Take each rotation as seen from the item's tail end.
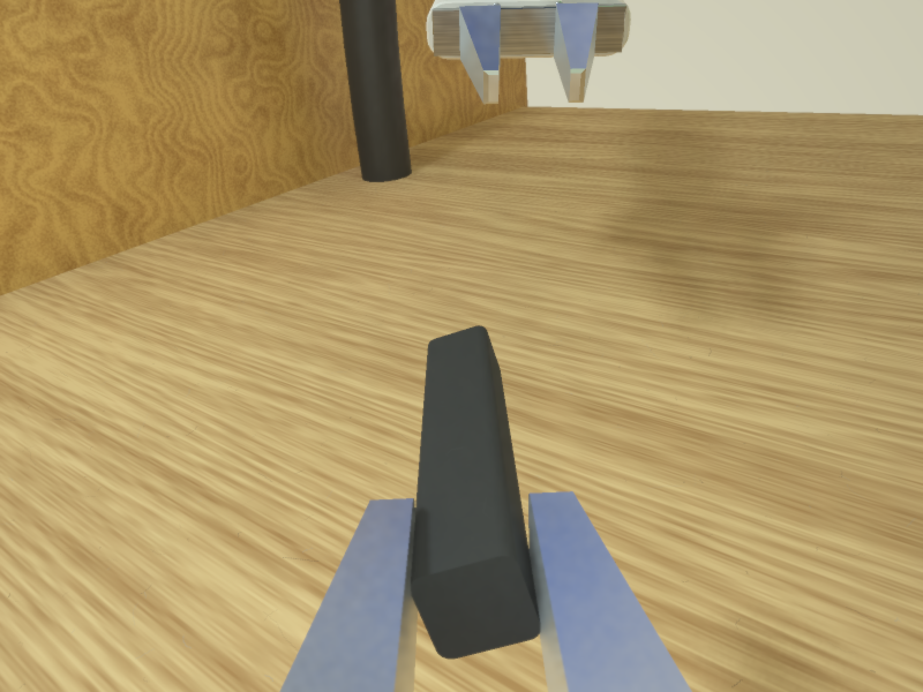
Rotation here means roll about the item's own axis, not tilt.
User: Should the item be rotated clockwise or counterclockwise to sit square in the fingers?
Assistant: clockwise
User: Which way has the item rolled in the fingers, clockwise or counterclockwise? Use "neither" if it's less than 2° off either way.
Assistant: counterclockwise
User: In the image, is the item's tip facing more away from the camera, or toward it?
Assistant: away
